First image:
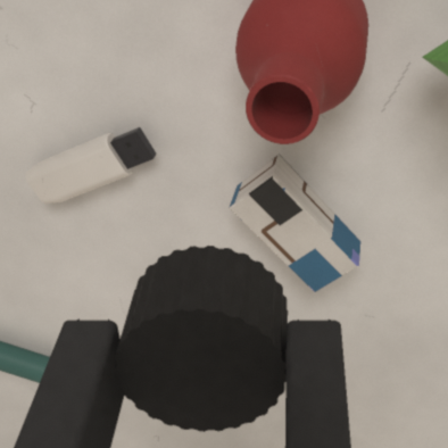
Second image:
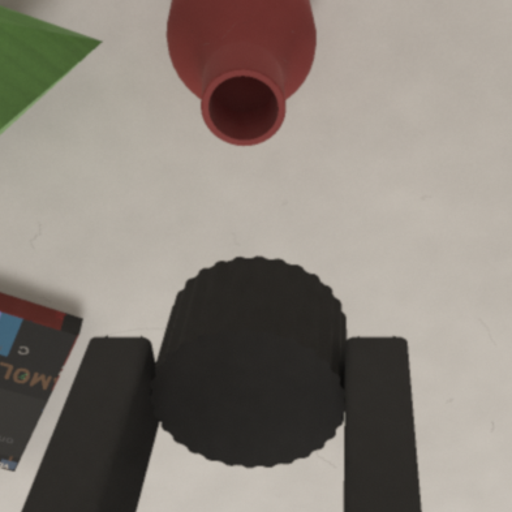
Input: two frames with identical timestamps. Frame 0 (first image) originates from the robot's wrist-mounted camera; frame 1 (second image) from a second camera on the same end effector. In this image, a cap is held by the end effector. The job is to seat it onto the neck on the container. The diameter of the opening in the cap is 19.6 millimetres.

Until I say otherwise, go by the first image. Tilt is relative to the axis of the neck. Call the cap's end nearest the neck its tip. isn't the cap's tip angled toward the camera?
no
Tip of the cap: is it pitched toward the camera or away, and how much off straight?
Away, 2.0°
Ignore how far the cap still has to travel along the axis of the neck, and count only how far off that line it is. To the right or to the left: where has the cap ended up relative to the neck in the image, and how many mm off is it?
To the left, 1.4 mm
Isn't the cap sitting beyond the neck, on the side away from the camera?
Yes
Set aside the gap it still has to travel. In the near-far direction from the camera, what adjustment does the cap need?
Move it nearer the camera.
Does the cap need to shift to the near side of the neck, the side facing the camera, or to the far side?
near
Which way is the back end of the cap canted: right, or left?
It's canted right.
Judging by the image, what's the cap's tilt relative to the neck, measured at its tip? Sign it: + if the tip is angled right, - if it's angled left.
-6.4°
